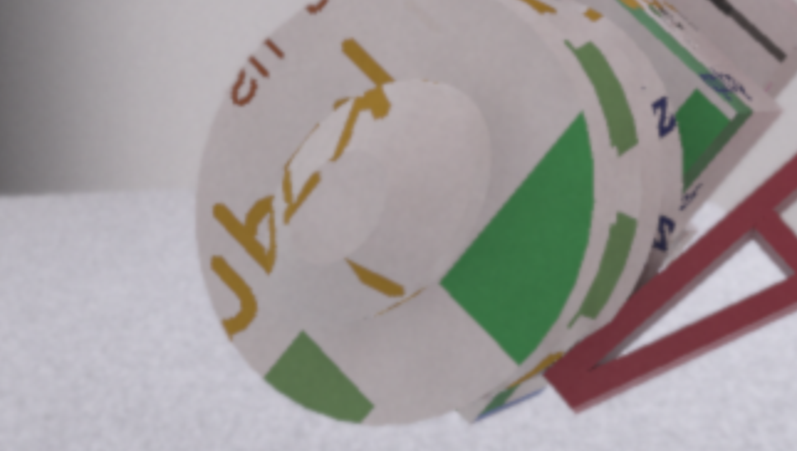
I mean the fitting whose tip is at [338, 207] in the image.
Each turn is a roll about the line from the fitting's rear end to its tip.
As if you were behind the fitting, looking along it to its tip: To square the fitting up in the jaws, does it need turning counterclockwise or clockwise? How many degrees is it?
Counterclockwise, 4.9°
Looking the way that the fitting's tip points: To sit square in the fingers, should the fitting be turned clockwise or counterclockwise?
Counterclockwise
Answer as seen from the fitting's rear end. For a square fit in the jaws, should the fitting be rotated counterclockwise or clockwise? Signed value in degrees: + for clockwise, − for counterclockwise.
-4.9
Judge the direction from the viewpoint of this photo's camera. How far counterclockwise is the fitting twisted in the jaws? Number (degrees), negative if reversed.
4.9
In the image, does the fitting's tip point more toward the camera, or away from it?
Toward
